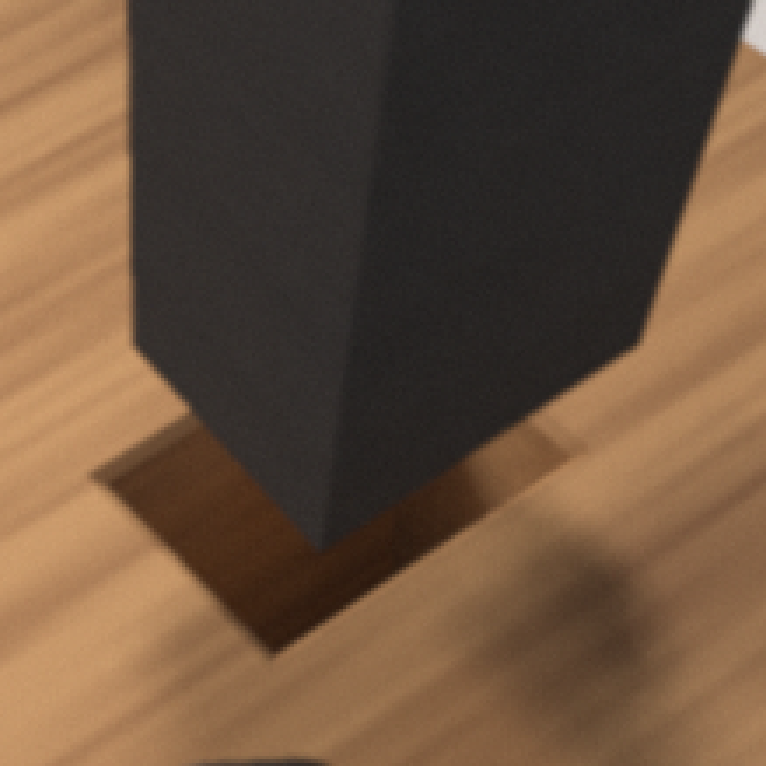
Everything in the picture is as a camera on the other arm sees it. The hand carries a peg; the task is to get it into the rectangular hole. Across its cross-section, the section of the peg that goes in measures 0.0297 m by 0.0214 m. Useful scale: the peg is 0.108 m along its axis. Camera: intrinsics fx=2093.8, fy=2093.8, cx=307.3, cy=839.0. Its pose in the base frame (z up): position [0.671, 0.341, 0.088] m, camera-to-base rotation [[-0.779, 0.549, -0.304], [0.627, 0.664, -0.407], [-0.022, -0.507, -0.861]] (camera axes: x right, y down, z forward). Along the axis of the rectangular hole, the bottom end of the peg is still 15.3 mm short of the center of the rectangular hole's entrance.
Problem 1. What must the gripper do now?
Swing the peg's top 5.2° to the left and 5.6° away from the viewer, pivoting on its leading end. Shift the peg 4 mm to the left and 2 mm away from the viewer. Then push it straight in.

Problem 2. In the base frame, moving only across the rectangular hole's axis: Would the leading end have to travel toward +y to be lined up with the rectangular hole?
no

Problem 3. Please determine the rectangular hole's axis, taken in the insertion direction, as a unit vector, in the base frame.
[0.00, 0.00, -1.00]

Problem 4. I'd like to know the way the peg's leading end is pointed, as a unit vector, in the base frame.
[0.01, -0.13, -0.99]

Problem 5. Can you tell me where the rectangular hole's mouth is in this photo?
(339,463)

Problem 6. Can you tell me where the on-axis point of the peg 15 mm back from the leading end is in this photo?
(412,199)

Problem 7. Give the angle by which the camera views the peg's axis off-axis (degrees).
38.5°

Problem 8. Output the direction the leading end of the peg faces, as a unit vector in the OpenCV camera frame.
[-0.07, 0.42, 0.91]

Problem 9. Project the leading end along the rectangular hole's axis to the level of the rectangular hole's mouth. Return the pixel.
(386,485)
